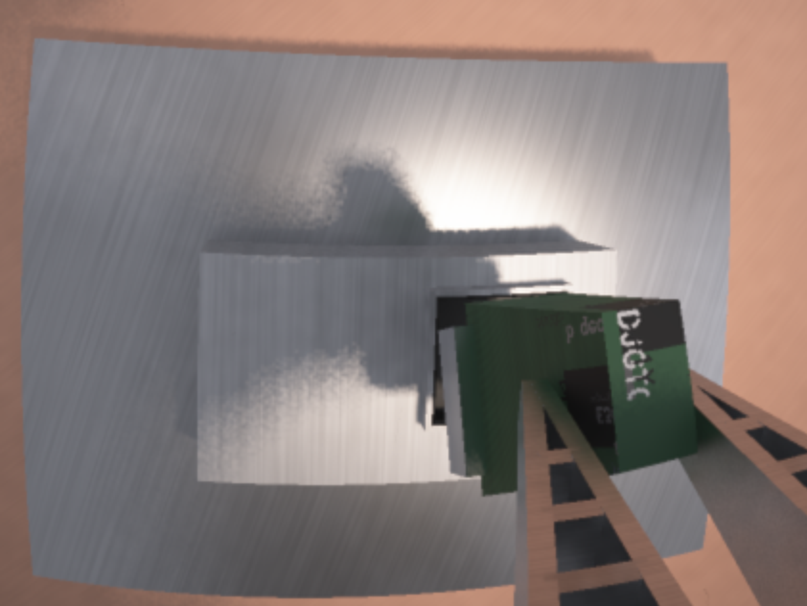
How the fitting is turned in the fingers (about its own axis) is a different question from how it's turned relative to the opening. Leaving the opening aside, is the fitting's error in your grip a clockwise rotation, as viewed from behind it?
No
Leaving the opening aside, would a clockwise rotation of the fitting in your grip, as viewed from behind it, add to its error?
No
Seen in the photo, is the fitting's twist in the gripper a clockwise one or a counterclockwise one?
It's a counterclockwise twist.
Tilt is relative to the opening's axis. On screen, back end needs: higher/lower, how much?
Lower, 17°
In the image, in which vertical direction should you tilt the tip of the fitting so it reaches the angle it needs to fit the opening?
Up
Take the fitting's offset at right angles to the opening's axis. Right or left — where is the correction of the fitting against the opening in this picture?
Right
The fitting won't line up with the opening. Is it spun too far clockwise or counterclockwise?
It's spun 3° too far counterclockwise.
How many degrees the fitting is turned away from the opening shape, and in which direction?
3° counterclockwise
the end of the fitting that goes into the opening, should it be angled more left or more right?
right
